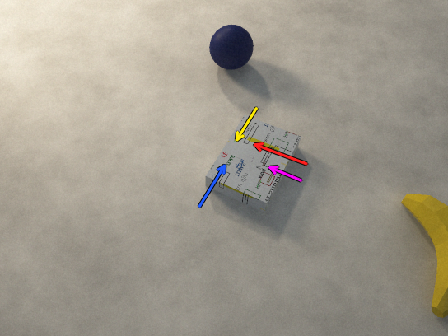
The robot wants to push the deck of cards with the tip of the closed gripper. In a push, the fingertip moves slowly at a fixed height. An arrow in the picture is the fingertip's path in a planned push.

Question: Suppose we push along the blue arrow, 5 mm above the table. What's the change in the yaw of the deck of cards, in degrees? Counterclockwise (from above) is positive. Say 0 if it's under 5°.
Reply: -17
